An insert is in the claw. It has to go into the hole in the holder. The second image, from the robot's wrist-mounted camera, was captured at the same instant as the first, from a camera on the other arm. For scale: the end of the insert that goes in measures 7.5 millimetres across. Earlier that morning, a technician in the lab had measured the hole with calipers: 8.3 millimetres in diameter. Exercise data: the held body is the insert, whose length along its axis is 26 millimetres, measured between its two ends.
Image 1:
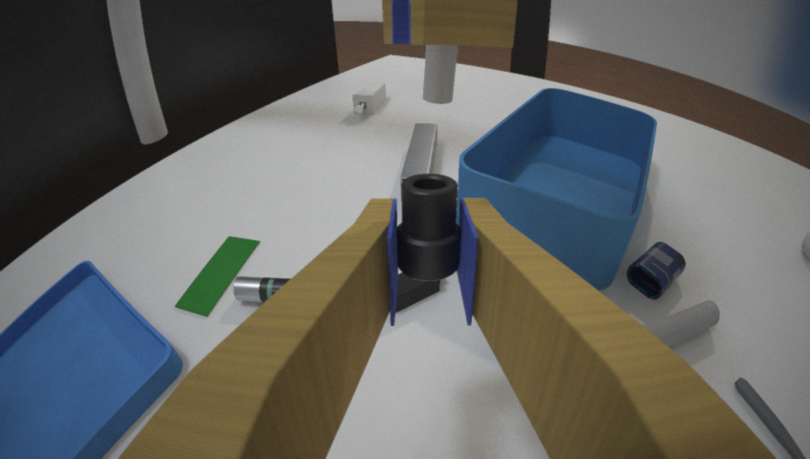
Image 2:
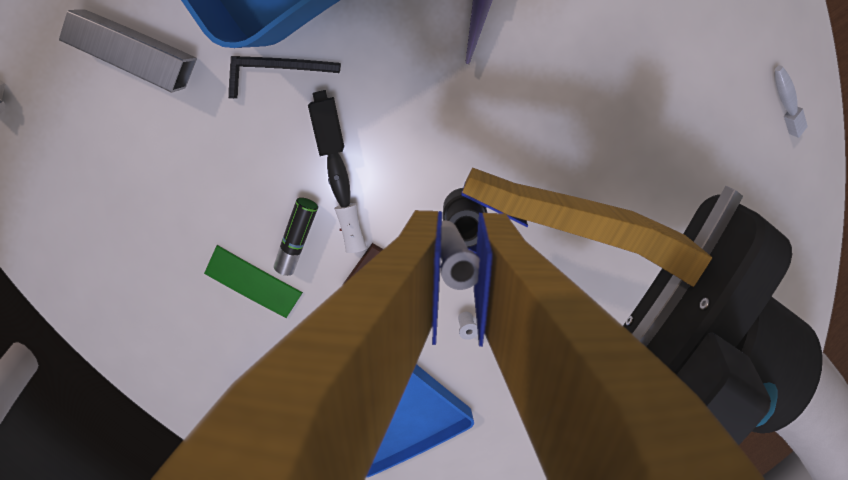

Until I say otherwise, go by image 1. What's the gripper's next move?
Swing the insert's tail end 4 deg left and 10 deg to the far side, pivoting on its tip. Move the insert 1.8 mm left and 9.1 mm to the near side. Then push it straight in.

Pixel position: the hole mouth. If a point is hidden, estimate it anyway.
x=429, y=182

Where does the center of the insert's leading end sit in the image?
x=437, y=99

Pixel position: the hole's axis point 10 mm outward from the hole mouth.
x=429, y=143

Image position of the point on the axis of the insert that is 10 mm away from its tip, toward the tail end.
x=440, y=60

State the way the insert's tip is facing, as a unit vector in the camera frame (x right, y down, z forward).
[-0.05, 0.79, 0.61]

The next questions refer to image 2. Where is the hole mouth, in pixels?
x=466, y=228

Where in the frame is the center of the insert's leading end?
x=444, y=232

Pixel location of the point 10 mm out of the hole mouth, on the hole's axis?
x=467, y=239

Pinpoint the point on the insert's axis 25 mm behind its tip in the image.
x=462, y=270

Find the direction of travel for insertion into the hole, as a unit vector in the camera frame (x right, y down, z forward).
[0.06, -0.37, 0.93]

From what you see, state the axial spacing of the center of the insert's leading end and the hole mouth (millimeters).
19.2 mm

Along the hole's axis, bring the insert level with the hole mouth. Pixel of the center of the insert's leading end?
x=445, y=212

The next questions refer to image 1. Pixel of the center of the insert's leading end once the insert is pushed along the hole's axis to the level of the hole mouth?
x=436, y=170
